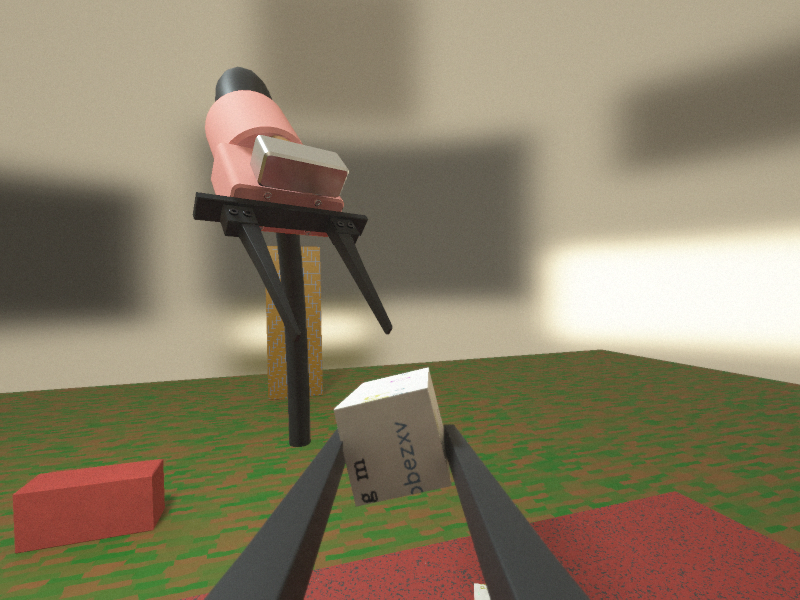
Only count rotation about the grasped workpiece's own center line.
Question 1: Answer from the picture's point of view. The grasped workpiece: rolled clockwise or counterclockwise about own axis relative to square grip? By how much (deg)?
Counterclockwise, 14 degrees
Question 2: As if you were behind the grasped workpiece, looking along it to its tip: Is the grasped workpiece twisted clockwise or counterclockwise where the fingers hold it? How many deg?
Counterclockwise, 14 degrees
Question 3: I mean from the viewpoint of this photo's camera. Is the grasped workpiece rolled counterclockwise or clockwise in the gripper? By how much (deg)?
Counterclockwise, 14 degrees
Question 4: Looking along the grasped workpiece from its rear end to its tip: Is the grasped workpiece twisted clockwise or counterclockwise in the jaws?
Counterclockwise
